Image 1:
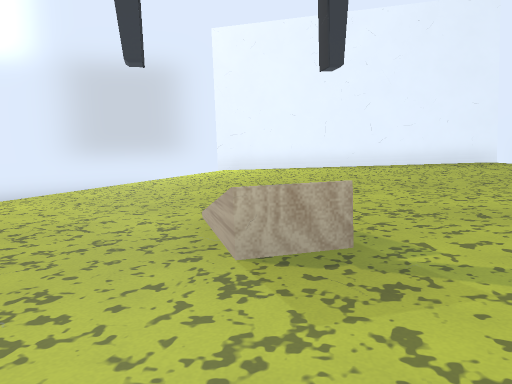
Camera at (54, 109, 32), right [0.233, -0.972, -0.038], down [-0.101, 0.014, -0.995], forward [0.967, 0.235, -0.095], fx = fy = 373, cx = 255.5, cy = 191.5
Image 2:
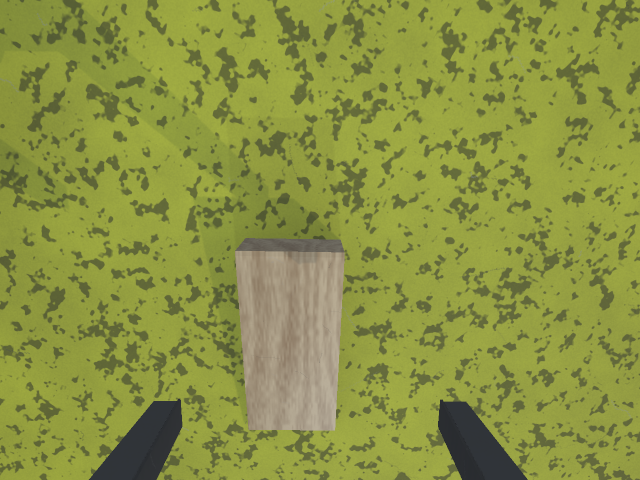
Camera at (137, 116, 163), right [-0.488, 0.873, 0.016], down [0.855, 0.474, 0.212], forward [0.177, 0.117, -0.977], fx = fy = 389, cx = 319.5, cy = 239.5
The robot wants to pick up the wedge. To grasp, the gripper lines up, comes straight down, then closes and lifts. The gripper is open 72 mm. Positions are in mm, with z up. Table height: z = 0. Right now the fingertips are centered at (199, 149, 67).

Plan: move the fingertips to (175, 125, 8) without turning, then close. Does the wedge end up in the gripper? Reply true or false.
true

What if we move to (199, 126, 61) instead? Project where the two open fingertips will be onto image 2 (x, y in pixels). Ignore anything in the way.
(114, 365) and (365, 366)

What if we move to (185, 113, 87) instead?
(21, 348) and (362, 350)
